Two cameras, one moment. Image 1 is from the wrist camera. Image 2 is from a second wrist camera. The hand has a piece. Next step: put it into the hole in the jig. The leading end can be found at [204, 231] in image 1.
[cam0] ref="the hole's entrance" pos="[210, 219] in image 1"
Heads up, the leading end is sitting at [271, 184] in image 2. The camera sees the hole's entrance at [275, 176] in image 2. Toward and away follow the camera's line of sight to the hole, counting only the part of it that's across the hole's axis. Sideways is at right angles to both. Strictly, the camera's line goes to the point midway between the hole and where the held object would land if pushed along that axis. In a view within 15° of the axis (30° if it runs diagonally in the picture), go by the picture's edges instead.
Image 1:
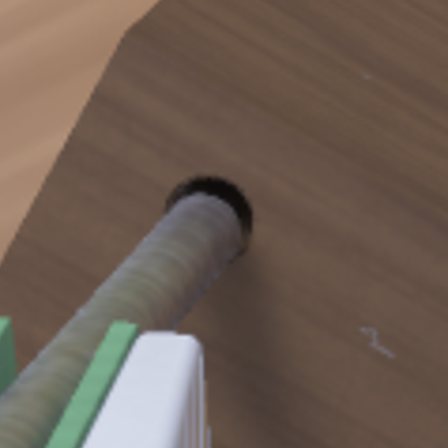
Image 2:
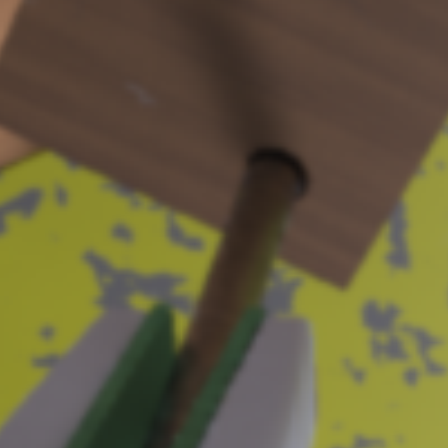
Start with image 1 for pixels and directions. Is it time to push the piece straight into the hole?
Yes. It's lined up and straight, so slide it straight in.
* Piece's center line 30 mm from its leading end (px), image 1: [71, 385]
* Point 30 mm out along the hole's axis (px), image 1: [89, 372]
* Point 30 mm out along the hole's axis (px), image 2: [202, 363]
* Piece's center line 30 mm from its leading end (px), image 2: [204, 374]
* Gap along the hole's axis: 1.8 mm
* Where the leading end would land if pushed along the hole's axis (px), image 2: [275, 174]
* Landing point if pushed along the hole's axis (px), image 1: [210, 223]
